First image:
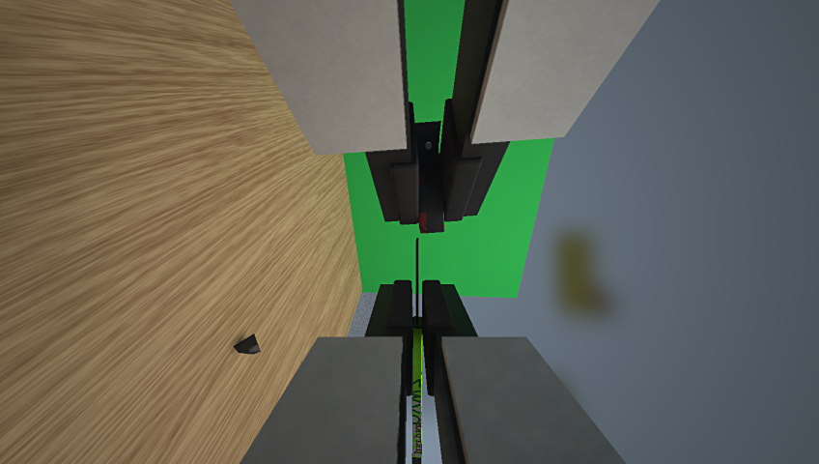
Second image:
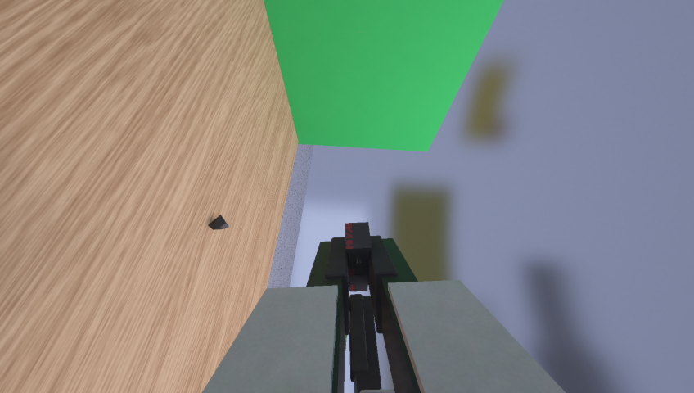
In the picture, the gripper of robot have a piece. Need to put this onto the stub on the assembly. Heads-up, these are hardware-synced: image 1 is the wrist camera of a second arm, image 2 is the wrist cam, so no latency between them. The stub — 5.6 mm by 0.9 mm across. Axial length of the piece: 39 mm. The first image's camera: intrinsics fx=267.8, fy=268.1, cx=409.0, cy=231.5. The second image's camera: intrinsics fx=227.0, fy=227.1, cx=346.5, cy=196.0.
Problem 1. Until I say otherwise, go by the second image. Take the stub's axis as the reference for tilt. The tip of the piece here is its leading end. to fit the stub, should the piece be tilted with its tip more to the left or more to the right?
left

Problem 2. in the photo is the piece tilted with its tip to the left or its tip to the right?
right

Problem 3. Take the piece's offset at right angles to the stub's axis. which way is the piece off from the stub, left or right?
right

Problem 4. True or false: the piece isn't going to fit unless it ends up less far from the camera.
True

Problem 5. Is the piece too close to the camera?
No.

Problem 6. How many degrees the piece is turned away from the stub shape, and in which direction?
5° counterclockwise
